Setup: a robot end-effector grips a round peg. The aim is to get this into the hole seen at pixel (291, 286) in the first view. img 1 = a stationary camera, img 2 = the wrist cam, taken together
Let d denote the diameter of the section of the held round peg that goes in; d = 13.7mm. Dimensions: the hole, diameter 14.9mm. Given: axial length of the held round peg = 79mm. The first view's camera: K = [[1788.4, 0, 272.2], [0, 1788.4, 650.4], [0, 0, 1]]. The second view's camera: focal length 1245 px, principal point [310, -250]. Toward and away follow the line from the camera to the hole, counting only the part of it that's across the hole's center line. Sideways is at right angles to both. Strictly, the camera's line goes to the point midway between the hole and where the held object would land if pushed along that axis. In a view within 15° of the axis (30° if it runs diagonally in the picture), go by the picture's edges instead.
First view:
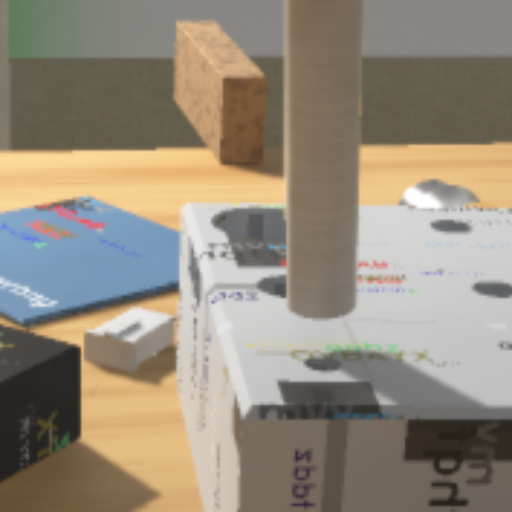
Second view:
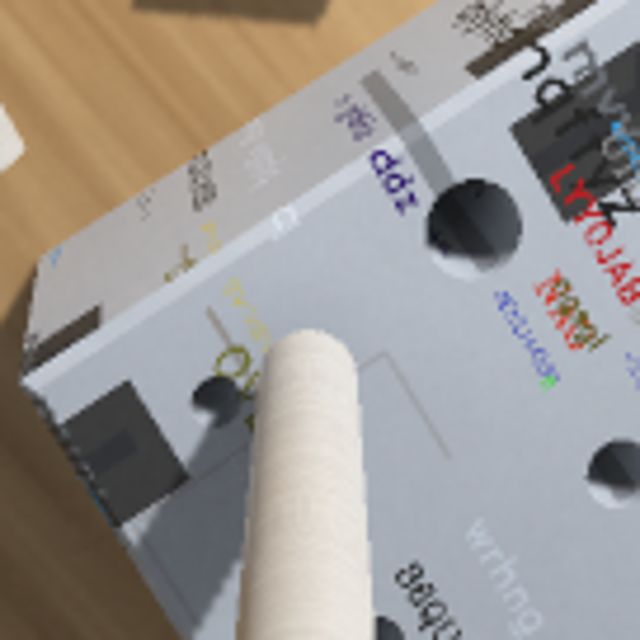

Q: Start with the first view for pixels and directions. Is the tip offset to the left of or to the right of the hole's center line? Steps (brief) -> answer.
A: Tip at [321, 303], hole at [291, 286]
Gap along the axis ≈ 7.4 mm
Pushed straight in, it lands at [318, 338]
Its miss has a component of 30.7 px right
Scale that way ≈ 4.9 px/mm
Offset = 30.7 / 4.9 = 6.3 mm
Final answer: right

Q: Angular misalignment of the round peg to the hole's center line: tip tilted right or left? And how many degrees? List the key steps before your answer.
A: Tip at [321, 303]
50 mm back along its center line: [323, 46]
If it were straight, that would be at [340, 36]
The difference has a component of 16.8 px left
At about 5.59 px/mm, that's 16.8 / 5.59 = 3.0 mm
Its tail end leans asin(3.0 / 50) = 3° that way, so its tip points right
Final answer: right, 3°

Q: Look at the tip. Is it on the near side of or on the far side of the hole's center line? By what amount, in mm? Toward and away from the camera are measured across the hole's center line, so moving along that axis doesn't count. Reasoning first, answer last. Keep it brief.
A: The first view: tip at [321, 303], hole at [291, 286]
The second view: tip at [307, 379], hole at [473, 229]
Let g be the gap along the axis, d the offset away from the first view's camera, and s the offset to the right in the first view
s ≈ 6.3 mm
In the first view it looks -2.7 mm out along the axis: 0.95 g + 0.32 d = -2.7
In the second view it looks -30.9 mm across the axis (right is positive): 0.97 d - 0.26 s = -30.9
Solving: g = 7.3 mm, d = -30.2 mm
Final answer: near side, 30.2 mm

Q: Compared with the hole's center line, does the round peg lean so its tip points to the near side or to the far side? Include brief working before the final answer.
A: If it were straight, the round peg would be seen about 71° from end-on
It's seen about 63° from end-on
Its tail end leans 71 - 63 = 8° to the near side, so its tip points to the far side
Final answer: far side
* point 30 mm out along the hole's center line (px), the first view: [300, 144]
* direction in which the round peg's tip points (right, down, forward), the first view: [0.01, 0.79, 0.61]
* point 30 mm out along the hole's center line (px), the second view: [539, 318]
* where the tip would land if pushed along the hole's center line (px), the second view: [300, 354]
